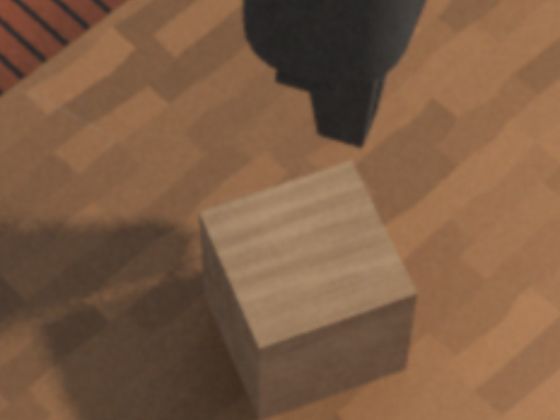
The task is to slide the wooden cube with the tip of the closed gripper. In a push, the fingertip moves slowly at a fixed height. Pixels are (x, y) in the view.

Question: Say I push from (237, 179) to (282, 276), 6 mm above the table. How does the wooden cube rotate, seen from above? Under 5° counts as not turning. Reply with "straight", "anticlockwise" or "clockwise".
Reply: straight
